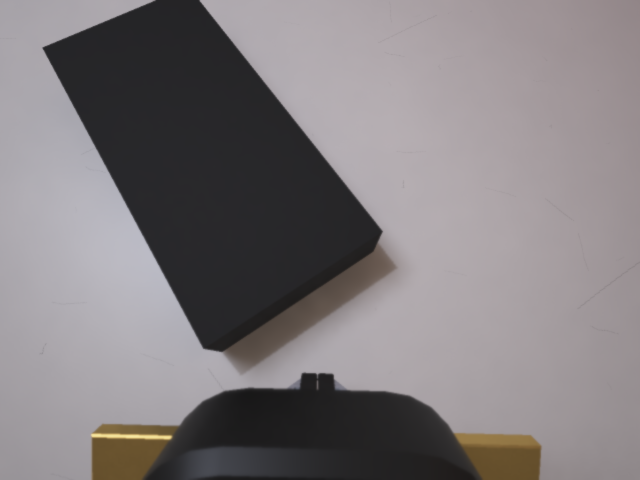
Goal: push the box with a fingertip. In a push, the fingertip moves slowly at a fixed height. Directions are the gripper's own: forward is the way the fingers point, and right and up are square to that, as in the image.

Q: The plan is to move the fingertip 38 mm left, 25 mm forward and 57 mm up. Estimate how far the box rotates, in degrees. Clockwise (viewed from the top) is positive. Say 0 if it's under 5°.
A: 0

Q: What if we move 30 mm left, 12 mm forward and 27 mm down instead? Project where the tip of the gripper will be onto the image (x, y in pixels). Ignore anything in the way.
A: (253, 424)

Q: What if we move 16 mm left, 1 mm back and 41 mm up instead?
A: (282, 293)
